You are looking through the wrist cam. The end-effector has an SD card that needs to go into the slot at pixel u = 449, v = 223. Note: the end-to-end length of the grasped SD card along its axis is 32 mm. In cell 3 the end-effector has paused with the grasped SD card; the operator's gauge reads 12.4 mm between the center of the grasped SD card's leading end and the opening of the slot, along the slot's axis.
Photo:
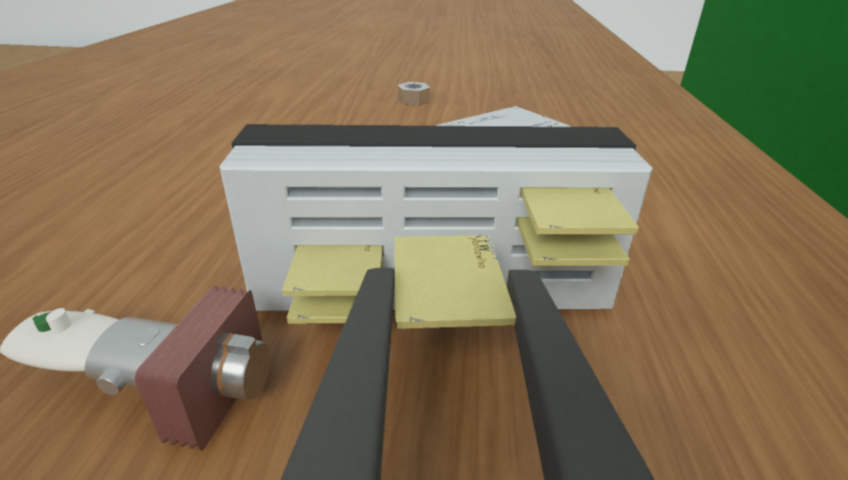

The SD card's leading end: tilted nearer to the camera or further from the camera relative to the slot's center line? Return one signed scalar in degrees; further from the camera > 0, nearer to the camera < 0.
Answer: 0
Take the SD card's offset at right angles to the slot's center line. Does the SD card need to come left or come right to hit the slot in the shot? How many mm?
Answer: Right, 2.6 mm
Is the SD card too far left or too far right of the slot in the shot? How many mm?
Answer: Left, 2.6 mm
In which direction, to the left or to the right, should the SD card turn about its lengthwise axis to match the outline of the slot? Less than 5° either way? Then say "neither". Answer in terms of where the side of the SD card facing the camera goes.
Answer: neither
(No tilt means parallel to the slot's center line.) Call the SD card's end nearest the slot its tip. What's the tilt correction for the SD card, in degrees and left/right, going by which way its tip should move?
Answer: 2° right
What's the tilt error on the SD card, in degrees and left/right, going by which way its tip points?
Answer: 2° left
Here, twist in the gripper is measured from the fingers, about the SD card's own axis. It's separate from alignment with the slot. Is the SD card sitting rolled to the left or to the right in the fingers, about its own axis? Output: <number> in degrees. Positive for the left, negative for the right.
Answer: 0
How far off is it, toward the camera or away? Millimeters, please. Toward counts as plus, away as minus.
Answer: +2.9 mm
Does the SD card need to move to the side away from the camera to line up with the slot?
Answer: Yes
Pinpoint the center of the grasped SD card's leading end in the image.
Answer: (441, 239)
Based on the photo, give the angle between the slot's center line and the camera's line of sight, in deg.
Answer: 31°
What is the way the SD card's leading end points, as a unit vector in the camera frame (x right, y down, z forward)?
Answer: [-0.07, -0.53, 0.85]
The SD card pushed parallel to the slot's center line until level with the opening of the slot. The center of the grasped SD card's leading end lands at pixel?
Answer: (439, 215)
